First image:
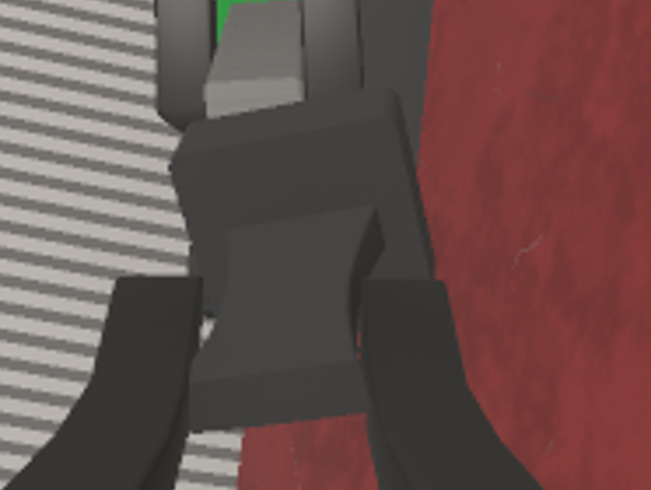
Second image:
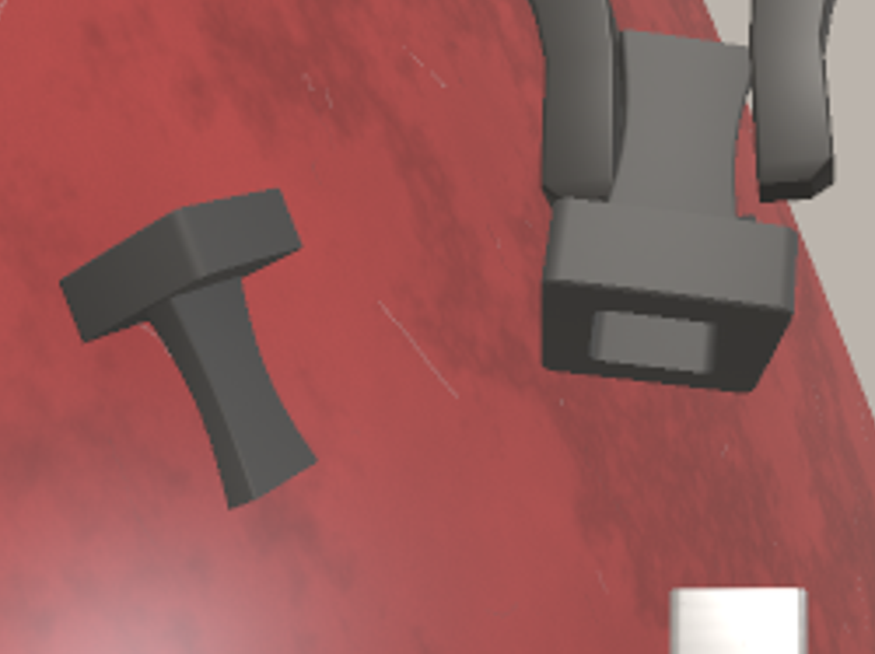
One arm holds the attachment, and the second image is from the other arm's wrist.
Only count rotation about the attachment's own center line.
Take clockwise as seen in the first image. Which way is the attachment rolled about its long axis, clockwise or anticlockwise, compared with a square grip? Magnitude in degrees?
Anticlockwise, 14.6°
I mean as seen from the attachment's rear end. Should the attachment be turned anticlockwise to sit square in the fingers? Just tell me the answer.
No
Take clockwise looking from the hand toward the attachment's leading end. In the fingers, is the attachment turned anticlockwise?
Yes
